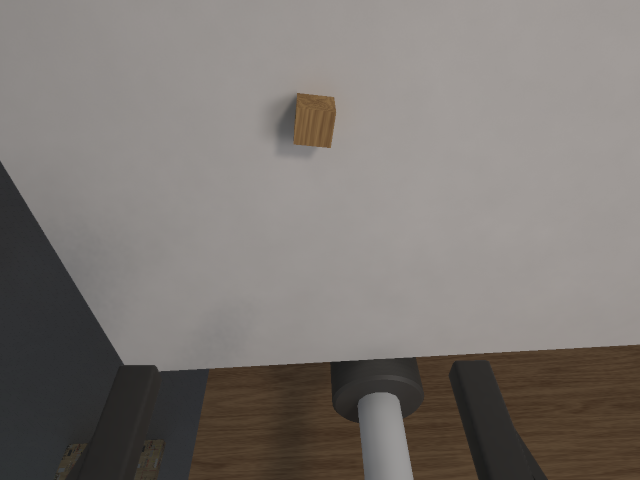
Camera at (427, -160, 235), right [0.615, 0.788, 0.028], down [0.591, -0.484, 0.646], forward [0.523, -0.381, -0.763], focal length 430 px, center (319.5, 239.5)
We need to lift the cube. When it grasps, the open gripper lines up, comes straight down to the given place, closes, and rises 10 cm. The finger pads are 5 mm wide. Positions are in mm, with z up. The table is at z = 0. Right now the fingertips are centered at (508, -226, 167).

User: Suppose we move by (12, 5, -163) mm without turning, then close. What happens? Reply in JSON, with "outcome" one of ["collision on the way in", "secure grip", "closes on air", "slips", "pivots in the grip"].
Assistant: {"outcome": "secure grip"}
